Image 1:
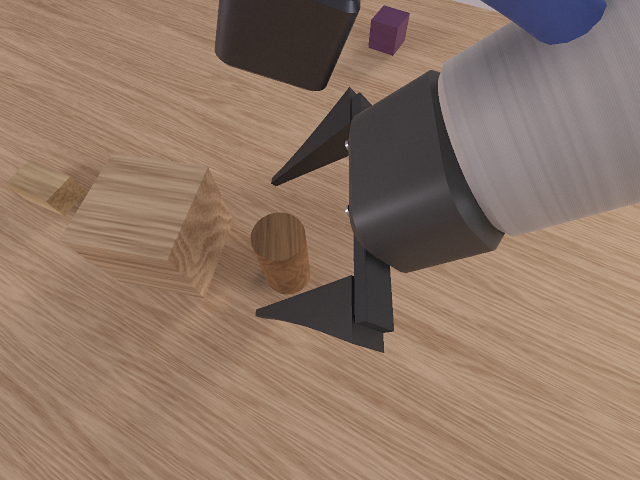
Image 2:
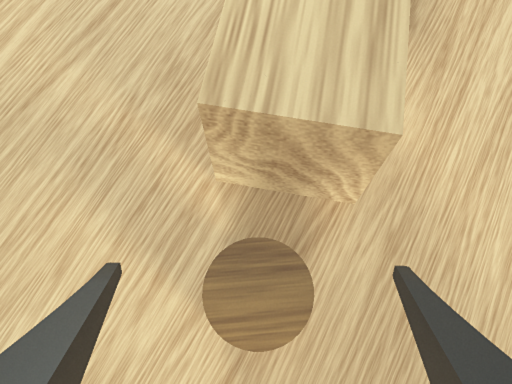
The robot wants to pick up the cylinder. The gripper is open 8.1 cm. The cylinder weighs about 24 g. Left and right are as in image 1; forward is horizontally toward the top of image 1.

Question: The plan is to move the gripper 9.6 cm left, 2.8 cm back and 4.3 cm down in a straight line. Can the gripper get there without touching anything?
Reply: No.
